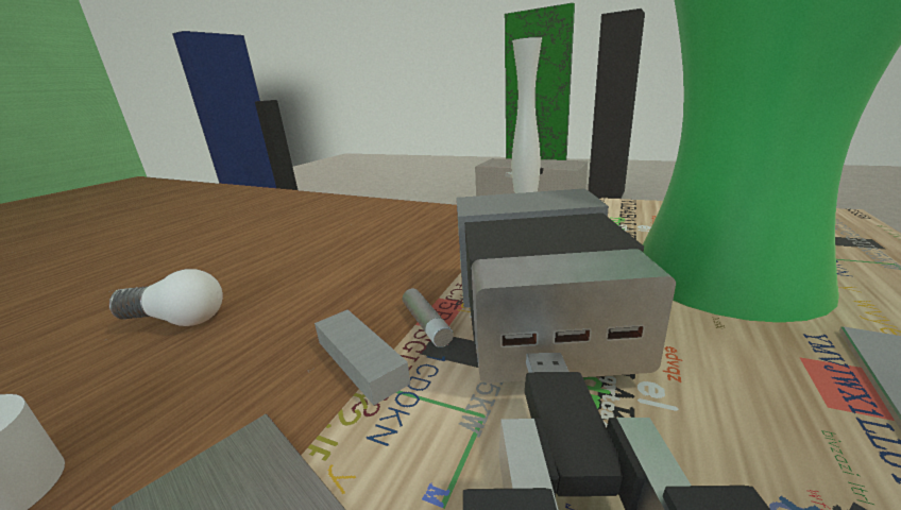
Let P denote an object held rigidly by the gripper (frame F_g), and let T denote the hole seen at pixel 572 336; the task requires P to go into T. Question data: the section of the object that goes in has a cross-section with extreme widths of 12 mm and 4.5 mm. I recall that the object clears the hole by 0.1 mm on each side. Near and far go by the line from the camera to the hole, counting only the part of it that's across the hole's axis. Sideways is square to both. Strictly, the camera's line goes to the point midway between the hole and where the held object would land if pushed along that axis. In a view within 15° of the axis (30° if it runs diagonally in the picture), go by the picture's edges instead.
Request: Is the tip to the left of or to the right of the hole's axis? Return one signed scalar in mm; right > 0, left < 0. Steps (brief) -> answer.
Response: Tip at (543, 357), hole at (572, 336)
Gap along the axis ≈ 4.2 mm
Pushed straight in, it lands at (540, 350)
Its miss has a component of 34.6 px left
Scale that way ≈ 2.84 px/mm
Offset = 34.6 / 2.84 = 12.2 mm
Final answer: -12.2

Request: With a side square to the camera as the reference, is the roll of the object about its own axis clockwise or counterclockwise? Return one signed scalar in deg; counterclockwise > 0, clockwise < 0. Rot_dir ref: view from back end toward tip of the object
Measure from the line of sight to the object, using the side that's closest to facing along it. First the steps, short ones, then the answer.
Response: Across its tip, its midline runs from (526, 357) to (560, 357)
Square to the camera, that would run from (526, 362) to (559, 352)
So it's rolled about 21° clockwise
Final answer: -21

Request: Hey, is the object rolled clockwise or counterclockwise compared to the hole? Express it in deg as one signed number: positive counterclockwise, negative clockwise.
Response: -4

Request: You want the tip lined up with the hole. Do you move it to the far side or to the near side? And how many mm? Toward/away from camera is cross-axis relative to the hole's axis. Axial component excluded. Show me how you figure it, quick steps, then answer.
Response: Tip at (543, 357), hole at (572, 336)
Gap along the axis ≈ 4.2 mm
Pushed straight in, it lands at (540, 350)
Its miss has a component of 2.1 px to the far side
Scale that way ≈ 2.26 px/mm
Offset = 2.1 / 2.26 = 0.9 mm
Final answer: Near side, 0.9 mm

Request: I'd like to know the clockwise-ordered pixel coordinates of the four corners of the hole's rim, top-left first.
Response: (555, 331), (590, 329), (589, 340), (554, 342)

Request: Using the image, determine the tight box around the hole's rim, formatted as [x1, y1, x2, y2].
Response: [554, 329, 590, 342]

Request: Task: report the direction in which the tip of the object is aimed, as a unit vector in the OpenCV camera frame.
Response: [-0.01, -0.40, 0.92]

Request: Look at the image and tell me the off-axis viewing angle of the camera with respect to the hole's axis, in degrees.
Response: 39 degrees

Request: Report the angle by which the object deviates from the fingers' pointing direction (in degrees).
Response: 0 degrees
